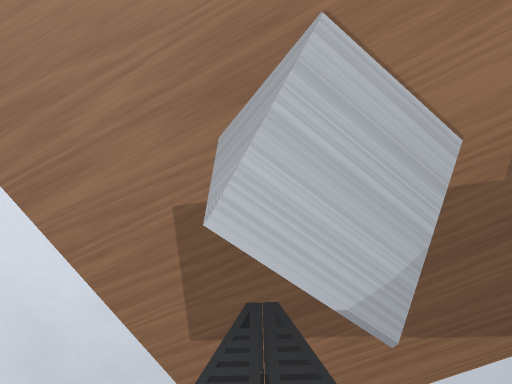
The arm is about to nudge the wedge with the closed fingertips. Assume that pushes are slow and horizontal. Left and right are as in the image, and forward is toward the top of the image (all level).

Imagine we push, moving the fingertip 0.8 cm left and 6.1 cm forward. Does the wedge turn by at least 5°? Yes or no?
Yes

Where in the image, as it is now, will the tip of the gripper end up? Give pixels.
(235, 139)
